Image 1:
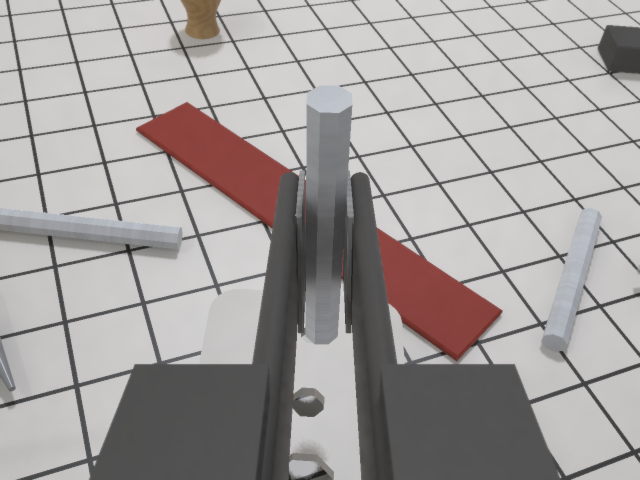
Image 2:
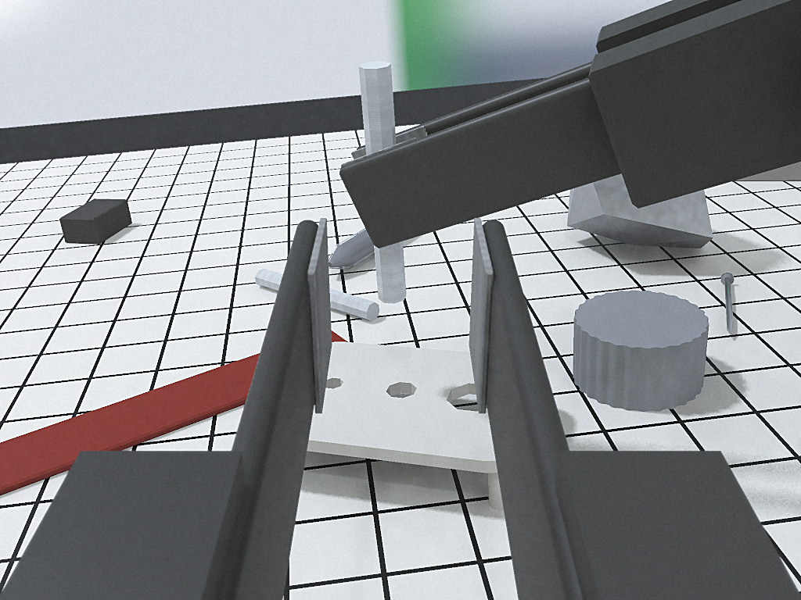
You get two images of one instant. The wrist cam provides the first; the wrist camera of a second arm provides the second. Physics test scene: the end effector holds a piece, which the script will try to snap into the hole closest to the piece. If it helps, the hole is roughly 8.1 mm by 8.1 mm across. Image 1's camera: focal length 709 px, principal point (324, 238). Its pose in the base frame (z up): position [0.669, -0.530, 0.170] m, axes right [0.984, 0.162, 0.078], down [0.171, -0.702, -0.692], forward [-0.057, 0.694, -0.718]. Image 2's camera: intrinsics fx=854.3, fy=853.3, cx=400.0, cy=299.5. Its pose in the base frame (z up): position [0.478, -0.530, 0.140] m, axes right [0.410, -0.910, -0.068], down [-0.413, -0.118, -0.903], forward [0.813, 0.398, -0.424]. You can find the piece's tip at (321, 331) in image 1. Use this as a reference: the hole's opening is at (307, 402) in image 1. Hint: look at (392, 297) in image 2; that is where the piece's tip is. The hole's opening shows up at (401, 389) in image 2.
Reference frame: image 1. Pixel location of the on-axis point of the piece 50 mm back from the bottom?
(327, 155)
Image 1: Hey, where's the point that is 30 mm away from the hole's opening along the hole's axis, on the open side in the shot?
(316, 328)
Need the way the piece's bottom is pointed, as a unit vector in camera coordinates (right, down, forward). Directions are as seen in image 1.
[-0.02, 0.68, 0.73]
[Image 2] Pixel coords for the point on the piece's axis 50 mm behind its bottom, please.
(378, 113)
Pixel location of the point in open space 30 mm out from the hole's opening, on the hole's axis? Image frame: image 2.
(393, 292)
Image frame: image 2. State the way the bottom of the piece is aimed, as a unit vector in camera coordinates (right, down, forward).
[0.06, 0.88, 0.48]
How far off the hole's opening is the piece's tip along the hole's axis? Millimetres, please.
28.0 mm
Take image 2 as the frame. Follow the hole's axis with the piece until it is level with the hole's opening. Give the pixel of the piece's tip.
(399, 387)
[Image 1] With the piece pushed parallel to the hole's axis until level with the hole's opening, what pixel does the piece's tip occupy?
(313, 399)
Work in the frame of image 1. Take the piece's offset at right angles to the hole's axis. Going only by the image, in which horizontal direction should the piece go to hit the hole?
Leftward
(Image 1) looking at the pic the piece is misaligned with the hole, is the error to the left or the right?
to the right
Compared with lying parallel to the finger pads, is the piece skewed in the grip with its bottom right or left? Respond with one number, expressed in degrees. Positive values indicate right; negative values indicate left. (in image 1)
-1
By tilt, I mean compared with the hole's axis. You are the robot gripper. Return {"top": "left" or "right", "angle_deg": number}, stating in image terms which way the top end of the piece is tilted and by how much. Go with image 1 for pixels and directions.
{"top": "left", "angle_deg": 3}
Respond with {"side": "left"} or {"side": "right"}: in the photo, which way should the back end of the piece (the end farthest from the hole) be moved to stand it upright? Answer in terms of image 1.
{"side": "right"}
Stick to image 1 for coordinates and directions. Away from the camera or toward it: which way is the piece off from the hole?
away
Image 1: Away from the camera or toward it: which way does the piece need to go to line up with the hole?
toward
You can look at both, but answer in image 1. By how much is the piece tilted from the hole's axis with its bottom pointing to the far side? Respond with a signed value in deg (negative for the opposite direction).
1
